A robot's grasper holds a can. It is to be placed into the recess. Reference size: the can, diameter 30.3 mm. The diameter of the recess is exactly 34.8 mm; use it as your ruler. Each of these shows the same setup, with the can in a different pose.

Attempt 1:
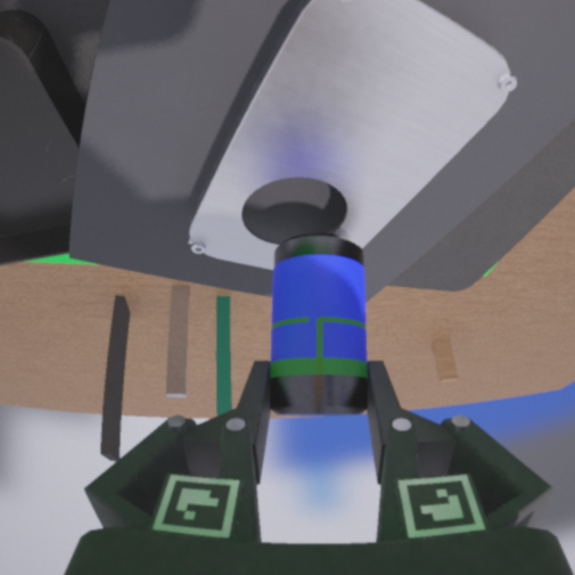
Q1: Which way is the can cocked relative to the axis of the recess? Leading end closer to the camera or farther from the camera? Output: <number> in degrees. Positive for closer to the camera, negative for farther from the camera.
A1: 12

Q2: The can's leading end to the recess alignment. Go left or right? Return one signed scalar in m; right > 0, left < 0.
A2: -0.007
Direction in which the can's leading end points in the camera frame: [0.00, -0.93, 0.37]
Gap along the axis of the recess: 0.006 m

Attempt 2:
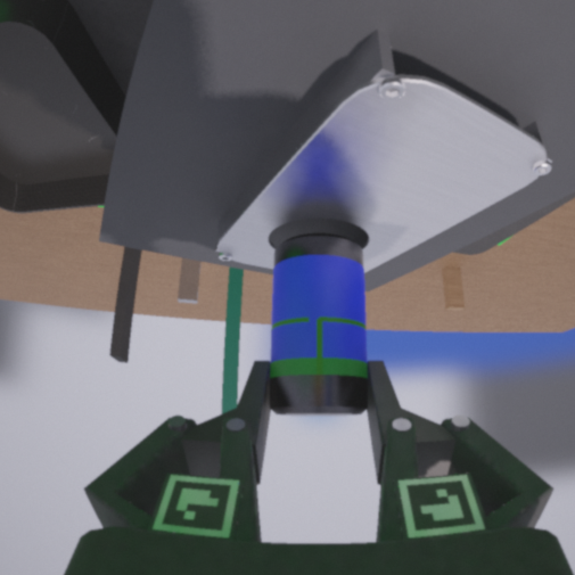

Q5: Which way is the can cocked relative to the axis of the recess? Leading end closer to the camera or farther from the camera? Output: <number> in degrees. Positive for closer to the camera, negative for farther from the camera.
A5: 0

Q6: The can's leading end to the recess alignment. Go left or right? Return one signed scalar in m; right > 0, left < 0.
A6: 0.000
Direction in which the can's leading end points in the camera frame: [0.00, -0.93, 0.37]
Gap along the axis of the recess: 0.003 m

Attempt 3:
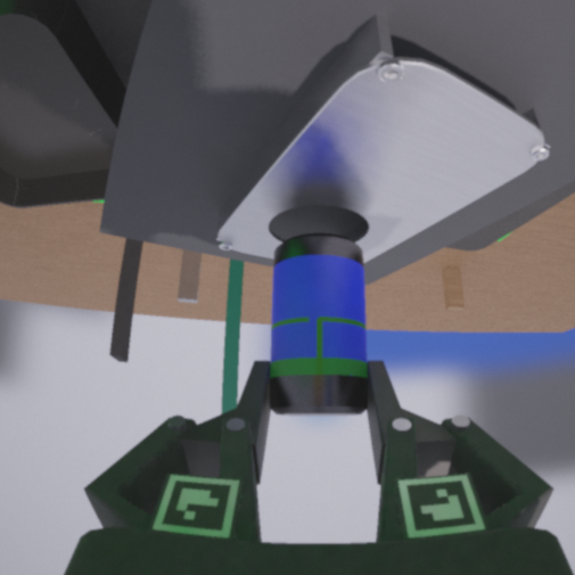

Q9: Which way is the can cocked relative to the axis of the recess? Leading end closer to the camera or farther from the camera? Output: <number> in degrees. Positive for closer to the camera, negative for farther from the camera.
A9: 0

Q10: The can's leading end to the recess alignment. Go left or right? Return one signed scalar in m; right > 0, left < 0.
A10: 0.000
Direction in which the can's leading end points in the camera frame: [0.00, -0.93, 0.38]
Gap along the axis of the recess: 0.007 m

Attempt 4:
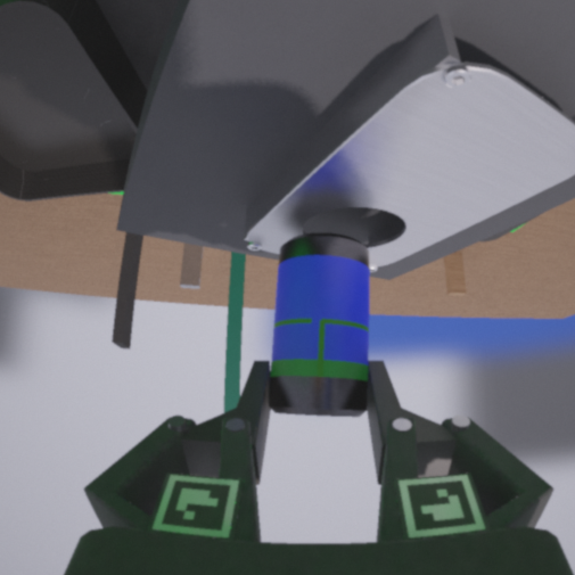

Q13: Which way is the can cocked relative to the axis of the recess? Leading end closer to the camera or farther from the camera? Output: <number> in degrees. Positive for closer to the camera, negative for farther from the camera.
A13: 0

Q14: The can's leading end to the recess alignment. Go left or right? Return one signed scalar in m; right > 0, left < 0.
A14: 0.010
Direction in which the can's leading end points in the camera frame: [0.04, -0.94, 0.34]
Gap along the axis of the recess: 0.005 m

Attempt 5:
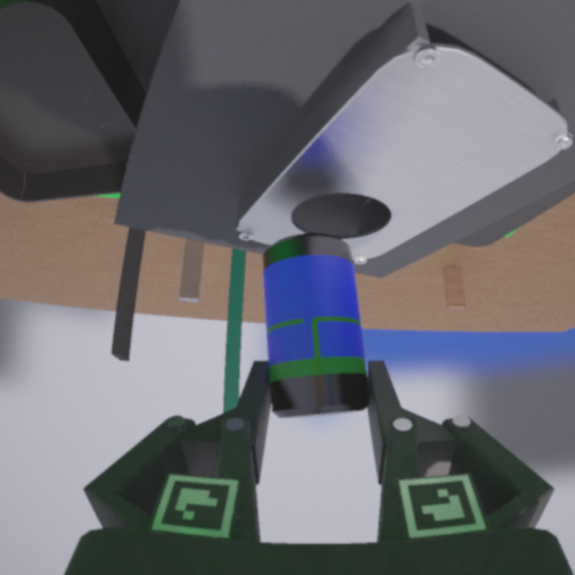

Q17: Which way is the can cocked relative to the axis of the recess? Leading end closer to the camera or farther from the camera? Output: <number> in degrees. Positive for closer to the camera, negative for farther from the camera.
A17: 0

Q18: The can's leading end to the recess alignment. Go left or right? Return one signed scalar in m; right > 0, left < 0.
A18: 0.012
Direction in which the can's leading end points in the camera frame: [-0.09, -0.92, 0.37]
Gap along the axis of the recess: 0.011 m
